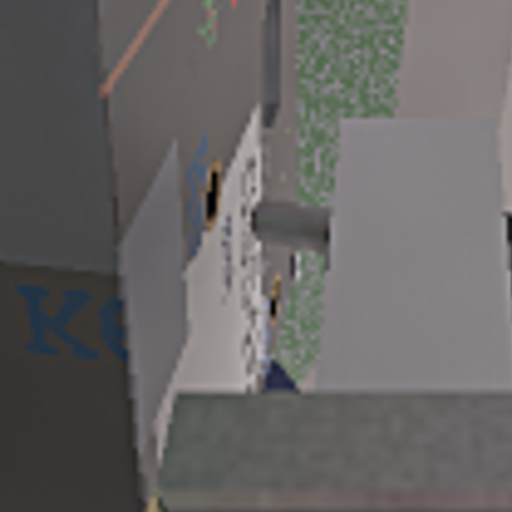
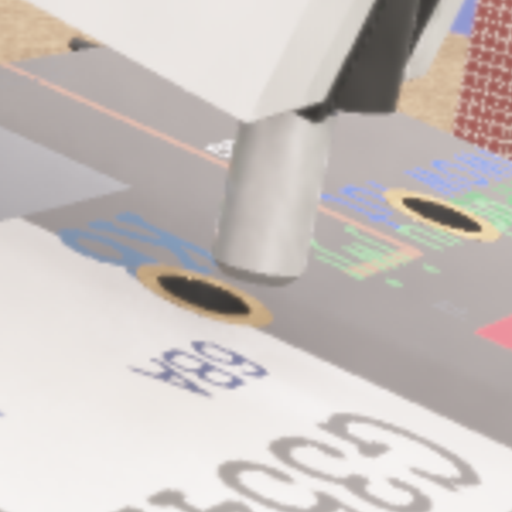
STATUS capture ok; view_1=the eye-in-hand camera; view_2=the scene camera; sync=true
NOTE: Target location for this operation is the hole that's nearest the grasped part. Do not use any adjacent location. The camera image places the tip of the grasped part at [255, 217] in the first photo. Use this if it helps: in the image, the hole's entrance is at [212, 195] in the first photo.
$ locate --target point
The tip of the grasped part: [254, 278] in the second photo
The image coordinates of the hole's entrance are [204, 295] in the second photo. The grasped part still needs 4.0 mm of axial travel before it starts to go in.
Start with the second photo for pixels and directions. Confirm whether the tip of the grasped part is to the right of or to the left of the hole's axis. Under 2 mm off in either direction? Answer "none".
right
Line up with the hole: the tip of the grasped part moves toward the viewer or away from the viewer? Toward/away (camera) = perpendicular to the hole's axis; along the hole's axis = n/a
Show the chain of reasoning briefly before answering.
The second photo: tip at [254, 278], hole at [204, 295]
The first photo: tip at [255, 217], hole at [212, 195]
Let g be the gap along the axis, d the offset away from the second photo's camera, and s the offset to the right in the second photo
s ≈ 2.4 mm
In the second photo it looks 2.0 mm out along the axis: 0.96 g + 0.27 d = 2.0
In the first photo it looks 2.1 mm across the axis (down is positive): -0.59 d - 0.81 s = 2.1
Solving: g = 4.0 mm, d = -6.9 mm
So: away
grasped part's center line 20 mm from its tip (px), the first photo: [414, 247]
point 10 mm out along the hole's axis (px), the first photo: [298, 204]
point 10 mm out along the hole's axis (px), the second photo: [261, 141]
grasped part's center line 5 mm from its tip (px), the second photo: [271, 193]
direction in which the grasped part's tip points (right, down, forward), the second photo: [-0.17, 0.95, 0.26]
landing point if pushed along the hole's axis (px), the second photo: [231, 339]
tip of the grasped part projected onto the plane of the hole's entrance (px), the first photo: [223, 214]
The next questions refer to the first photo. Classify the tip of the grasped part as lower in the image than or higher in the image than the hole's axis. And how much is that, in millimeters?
lower, 2.1 mm
